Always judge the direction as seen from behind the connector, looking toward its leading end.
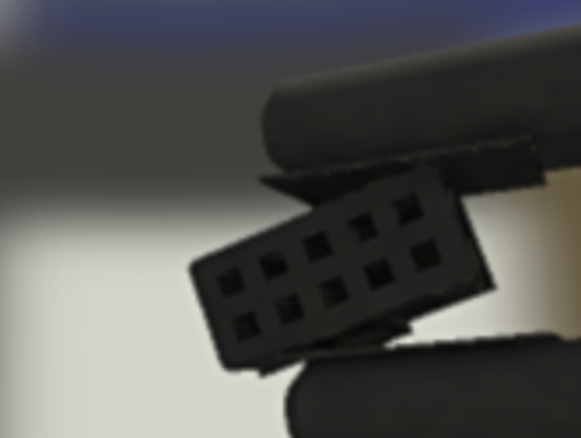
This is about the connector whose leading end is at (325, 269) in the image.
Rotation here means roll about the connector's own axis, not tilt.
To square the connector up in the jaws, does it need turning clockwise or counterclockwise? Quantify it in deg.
counterclockwise, 16 degrees
